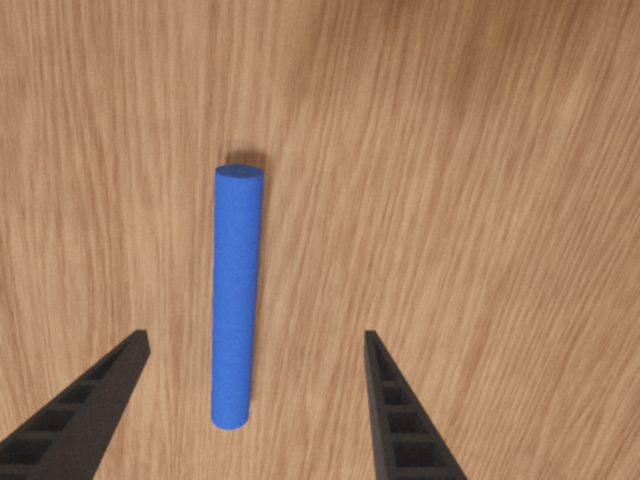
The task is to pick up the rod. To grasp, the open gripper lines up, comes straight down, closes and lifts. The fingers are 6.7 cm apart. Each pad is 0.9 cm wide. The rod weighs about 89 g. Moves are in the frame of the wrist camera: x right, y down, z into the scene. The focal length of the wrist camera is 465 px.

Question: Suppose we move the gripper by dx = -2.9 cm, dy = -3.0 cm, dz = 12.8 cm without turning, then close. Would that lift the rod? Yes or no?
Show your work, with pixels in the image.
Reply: Open fingertips: (179, 243) and (293, 243)
Their height above the table: 1.4 cm
Way in: clear.
The fingers overlap it by 1.3 cm from their tips.
Width at the pads: 2.7 cm
Once gripped, the pads press on it about 10° from head-on.
Weight: about 89 g
Center of mass: (234, 308), 4.5 cm horizontally from the middle of where it's gripped
The pads can hold that.
Answer: Yes
